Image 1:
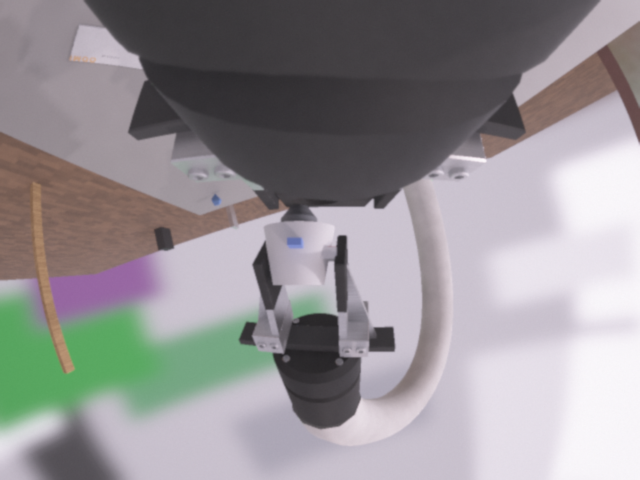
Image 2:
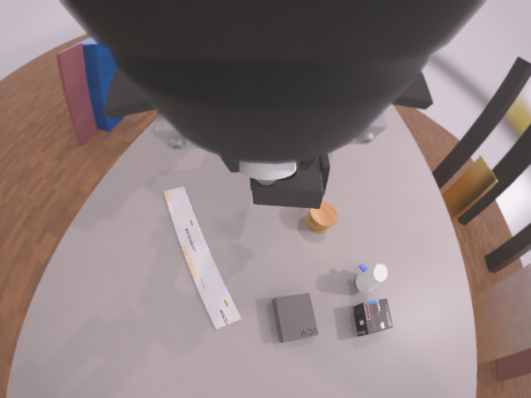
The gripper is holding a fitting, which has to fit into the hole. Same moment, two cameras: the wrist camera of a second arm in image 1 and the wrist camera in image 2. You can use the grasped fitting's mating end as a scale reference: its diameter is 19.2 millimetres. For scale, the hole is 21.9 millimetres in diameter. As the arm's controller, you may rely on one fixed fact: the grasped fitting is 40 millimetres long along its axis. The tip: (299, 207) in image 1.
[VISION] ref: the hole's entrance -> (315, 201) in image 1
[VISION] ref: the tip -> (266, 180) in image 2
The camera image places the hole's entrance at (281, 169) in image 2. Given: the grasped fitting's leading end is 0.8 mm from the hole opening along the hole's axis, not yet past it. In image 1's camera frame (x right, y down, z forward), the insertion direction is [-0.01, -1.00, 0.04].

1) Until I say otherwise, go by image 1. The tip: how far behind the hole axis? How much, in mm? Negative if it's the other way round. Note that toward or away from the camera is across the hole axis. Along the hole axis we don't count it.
12.9
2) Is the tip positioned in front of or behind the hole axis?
behind
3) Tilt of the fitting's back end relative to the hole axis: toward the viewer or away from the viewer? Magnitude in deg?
8° toward
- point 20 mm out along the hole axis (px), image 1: (315, 243)
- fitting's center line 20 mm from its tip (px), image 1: (298, 245)
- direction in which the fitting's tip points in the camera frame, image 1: [-0.01, -0.98, 0.18]
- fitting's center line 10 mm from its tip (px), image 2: (266, 167)
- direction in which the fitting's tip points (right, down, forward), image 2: [0.01, 0.74, 0.67]
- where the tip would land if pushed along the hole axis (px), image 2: (266, 181)
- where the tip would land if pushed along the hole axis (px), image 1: (299, 205)
